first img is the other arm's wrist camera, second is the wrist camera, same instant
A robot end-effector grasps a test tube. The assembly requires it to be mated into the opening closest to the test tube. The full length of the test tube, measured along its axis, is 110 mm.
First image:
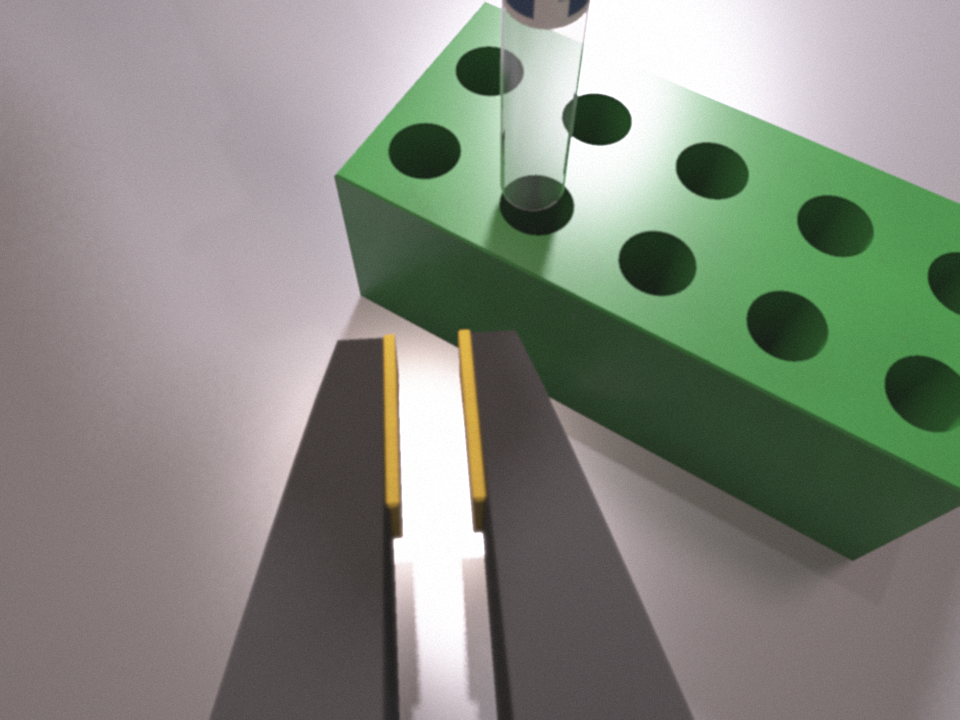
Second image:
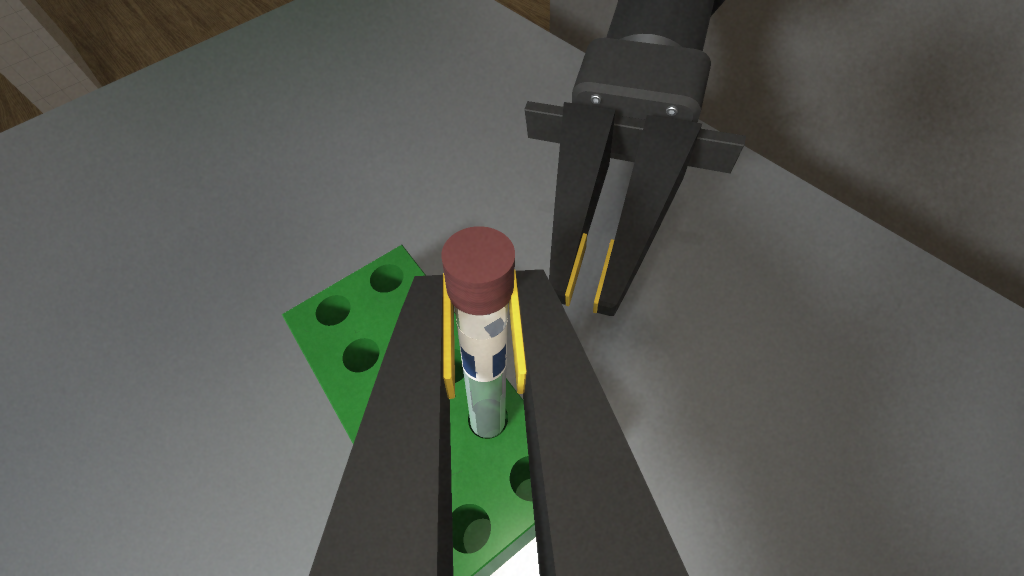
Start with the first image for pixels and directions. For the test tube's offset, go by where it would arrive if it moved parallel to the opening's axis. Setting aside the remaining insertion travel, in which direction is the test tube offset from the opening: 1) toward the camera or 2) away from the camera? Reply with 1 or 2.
2

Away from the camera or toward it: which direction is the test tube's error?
Away from the camera.

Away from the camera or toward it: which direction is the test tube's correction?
Toward the camera.

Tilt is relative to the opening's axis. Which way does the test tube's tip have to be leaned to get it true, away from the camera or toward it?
Toward

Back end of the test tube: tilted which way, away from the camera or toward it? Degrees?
Toward the camera, 6°

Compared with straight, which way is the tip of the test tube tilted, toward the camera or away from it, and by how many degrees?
Away from the camera, 6°

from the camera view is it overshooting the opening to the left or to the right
to the left

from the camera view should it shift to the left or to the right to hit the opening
to the right

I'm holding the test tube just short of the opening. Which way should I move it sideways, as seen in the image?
Right.
